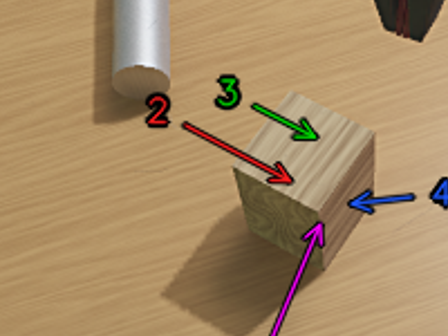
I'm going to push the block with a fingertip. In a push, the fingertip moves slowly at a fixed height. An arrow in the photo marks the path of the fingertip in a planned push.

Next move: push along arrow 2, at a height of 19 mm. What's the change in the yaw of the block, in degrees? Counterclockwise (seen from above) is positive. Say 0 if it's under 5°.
0
